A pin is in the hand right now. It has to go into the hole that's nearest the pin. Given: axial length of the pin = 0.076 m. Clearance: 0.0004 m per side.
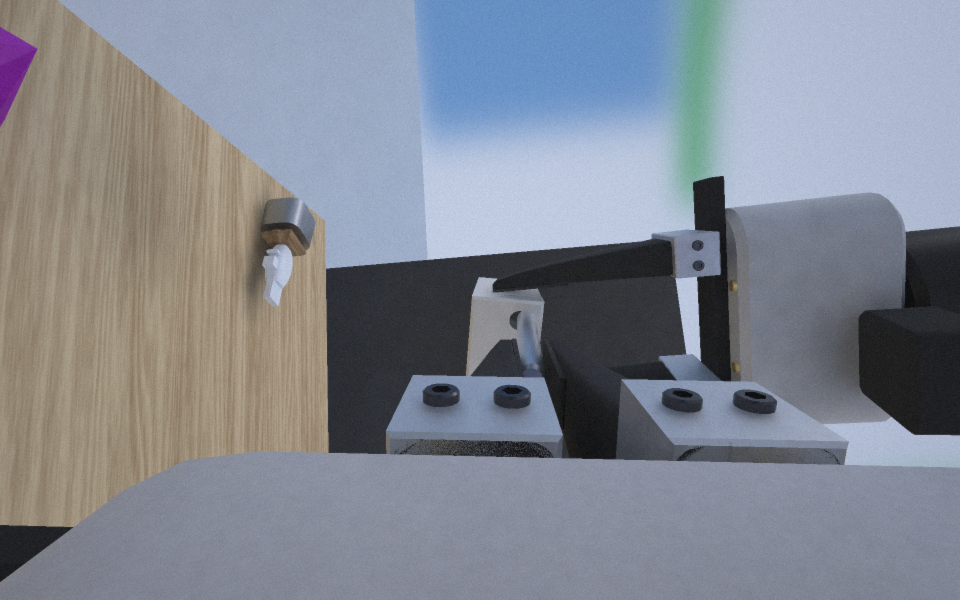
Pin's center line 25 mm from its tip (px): (527,332)
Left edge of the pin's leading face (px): (519,318)
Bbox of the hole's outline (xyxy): [509, 311, 528, 330]
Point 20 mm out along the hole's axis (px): (521,331)
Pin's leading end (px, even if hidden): (526,318)
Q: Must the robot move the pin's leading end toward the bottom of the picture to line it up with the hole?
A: Yes
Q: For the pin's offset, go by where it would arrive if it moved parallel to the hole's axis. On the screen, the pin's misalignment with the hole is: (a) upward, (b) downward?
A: (a) upward
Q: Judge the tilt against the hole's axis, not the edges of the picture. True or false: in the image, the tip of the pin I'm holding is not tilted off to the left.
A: True
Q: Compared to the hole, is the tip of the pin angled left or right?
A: Right.
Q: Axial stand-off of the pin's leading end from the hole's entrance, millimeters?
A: Unclear when looking along the axis: about 0 to 11 mm. A look from the side would settle it.
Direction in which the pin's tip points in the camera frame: [0.08, -0.17, 0.98]
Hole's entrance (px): (519,320)
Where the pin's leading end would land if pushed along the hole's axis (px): (525,317)
